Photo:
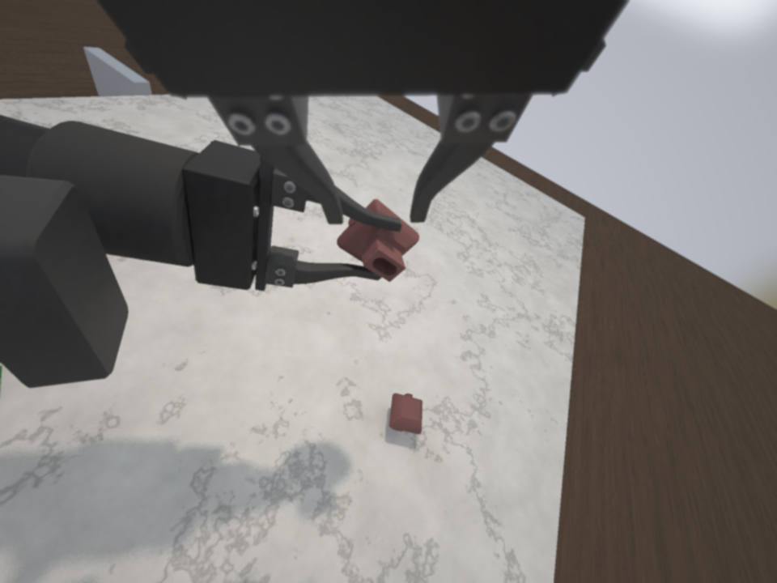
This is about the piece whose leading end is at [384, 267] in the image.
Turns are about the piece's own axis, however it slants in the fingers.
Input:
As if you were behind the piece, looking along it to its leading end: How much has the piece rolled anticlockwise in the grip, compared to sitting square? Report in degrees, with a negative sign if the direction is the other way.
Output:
26
